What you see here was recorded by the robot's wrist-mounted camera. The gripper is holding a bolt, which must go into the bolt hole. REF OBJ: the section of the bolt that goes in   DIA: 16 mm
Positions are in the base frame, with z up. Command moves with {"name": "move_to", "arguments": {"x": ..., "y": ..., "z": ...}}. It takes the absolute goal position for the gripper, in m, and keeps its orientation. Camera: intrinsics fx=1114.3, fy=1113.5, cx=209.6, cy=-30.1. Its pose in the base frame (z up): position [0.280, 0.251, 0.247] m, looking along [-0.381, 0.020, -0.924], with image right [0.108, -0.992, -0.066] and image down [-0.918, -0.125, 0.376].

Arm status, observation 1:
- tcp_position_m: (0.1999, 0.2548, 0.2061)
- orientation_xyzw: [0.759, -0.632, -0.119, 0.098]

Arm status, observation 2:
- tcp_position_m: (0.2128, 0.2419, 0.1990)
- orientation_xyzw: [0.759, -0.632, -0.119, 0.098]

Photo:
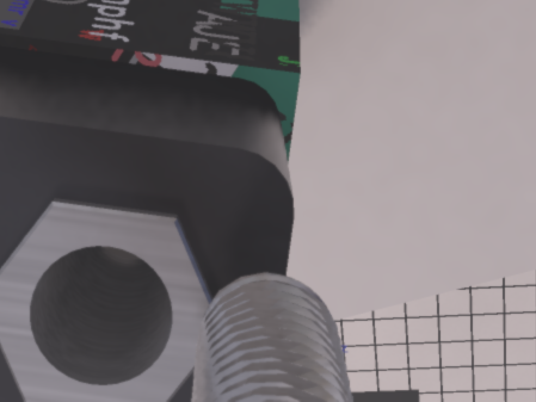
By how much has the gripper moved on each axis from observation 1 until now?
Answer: (0.0129, -0.0129, -0.0071)
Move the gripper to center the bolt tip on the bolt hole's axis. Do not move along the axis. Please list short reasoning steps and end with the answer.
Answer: Now at (0.2128, 0.2419, 0.1990)
Move by (-0.0014, 0.0192, 0.0005)
x: 0.2128 - 0.0014 = 0.2114
y: 0.2419 + 0.0192 = 0.2611
z: 0.1990 + 0.0005 = 0.1995
Answer: {"name": "move_to", "arguments": {"x": 0.2114, "y": 0.2611, "z": 0.1995}}
